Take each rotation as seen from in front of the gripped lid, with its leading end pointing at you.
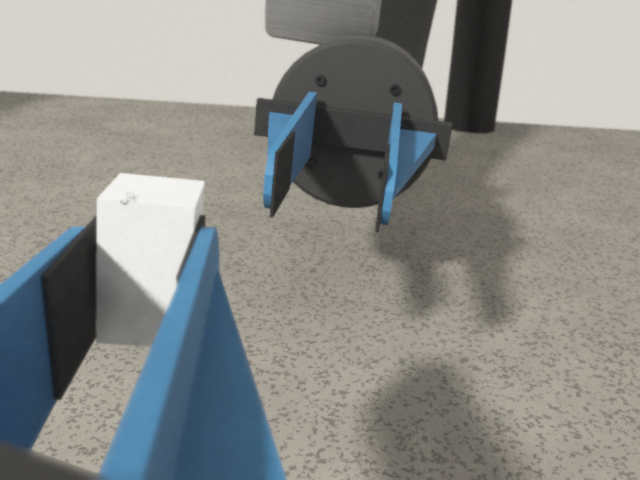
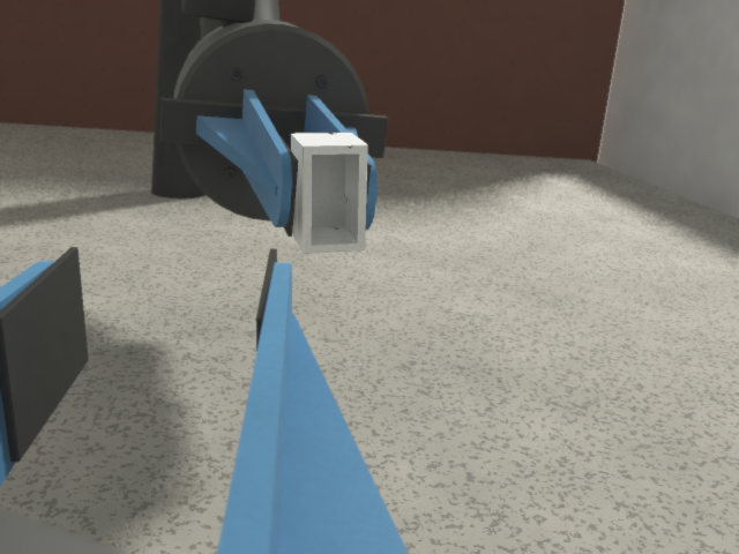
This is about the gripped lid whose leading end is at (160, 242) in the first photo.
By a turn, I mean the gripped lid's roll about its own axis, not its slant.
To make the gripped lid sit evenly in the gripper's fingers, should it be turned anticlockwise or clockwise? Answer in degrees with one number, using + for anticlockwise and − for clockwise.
-5
